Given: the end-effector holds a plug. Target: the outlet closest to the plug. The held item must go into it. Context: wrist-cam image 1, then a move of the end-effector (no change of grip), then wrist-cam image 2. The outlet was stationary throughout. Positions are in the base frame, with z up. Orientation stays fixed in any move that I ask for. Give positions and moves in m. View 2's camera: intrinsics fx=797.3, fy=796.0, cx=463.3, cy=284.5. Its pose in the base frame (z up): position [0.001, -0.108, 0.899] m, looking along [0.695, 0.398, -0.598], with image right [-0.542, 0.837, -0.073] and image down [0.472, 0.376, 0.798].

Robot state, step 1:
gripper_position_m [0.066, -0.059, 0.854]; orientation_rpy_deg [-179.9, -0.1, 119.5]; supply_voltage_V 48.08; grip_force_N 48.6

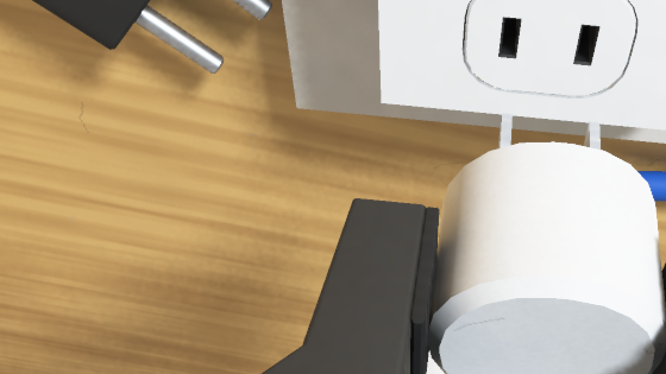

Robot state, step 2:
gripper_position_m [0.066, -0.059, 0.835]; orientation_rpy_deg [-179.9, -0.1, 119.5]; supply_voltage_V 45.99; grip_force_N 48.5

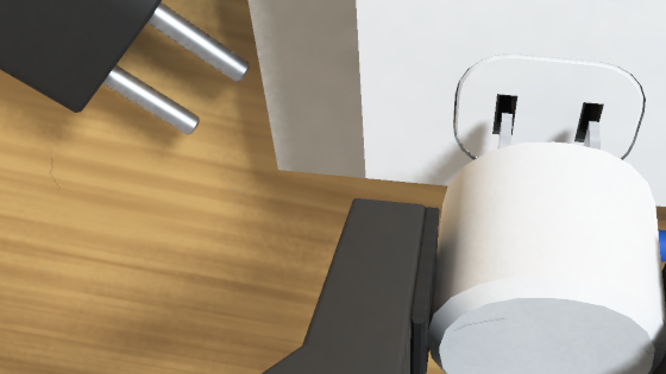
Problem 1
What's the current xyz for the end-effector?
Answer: [0.066, -0.059, 0.835]
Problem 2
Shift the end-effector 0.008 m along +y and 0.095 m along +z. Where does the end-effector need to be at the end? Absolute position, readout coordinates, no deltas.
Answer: [0.066, -0.051, 0.930]
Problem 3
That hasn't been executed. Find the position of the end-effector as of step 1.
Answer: [0.066, -0.059, 0.854]
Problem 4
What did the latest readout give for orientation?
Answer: [-179.9, -0.1, 119.5]
